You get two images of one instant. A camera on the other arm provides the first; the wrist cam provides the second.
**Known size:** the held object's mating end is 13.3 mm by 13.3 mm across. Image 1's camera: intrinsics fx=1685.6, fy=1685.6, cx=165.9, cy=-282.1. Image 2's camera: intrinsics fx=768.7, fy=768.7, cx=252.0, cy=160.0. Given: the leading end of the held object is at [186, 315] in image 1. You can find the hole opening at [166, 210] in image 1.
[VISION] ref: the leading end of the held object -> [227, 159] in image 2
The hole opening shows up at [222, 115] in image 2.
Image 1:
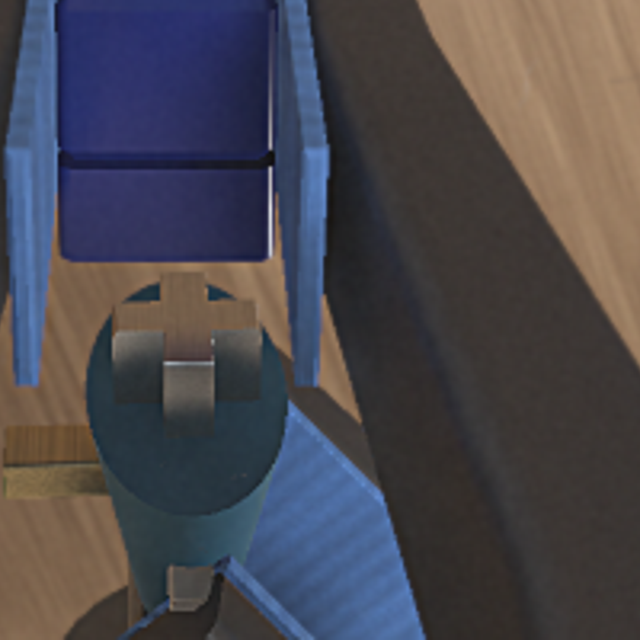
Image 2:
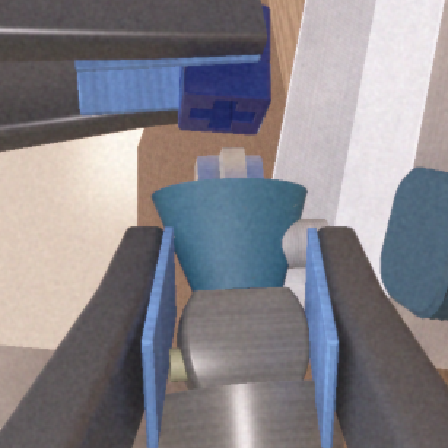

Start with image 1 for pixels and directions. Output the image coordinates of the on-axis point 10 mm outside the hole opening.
[166, 312]
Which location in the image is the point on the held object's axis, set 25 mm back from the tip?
[185, 539]
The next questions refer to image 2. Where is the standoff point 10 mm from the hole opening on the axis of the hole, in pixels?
[222, 158]
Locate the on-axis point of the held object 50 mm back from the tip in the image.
[248, 414]
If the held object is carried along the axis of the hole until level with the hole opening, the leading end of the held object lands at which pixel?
[228, 112]
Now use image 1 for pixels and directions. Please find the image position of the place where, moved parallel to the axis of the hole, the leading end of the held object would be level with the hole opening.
[186, 205]
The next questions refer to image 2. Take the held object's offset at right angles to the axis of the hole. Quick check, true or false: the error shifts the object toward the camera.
True
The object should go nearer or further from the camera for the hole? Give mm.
Further, 1.7 mm.
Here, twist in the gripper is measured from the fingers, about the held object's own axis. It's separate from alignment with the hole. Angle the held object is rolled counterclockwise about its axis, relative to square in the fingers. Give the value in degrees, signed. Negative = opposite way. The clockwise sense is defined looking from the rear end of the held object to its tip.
-10
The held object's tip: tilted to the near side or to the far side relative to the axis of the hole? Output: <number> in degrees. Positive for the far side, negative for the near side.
-1
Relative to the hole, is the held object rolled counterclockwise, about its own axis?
No
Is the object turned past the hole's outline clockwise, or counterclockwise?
clockwise
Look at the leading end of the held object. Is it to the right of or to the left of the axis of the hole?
Right
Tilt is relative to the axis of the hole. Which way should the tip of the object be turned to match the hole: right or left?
Right
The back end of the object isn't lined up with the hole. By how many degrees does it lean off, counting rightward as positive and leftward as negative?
+5°
